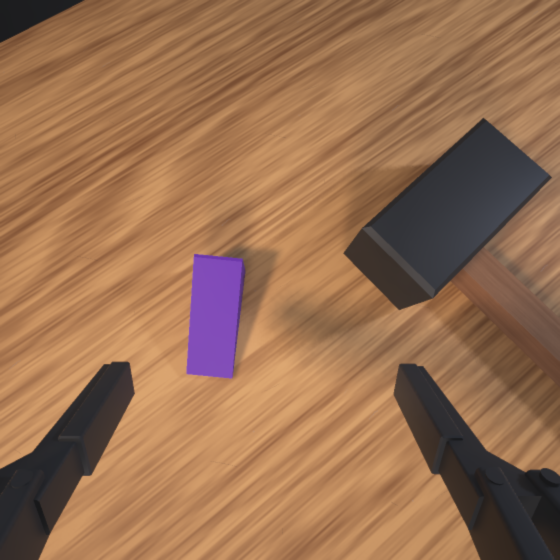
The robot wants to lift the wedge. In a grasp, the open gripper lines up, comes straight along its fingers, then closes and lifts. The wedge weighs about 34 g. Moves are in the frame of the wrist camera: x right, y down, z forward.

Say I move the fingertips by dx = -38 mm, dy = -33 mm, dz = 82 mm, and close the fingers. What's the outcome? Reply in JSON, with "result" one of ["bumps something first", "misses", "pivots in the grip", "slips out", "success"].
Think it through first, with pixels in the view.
Open fingertips: (128, 289) and (294, 292)
Their height above the table: 16 mm
Way in: clear.
The fingers overlap it by 10 mm from their tips.
Width at the pads: 30 mm
Once gripped, the pads press on it head-on.
Weight: about 34 g
Center of mass: (217, 303)
The pads can hold that.
Answer: {"result": "success"}
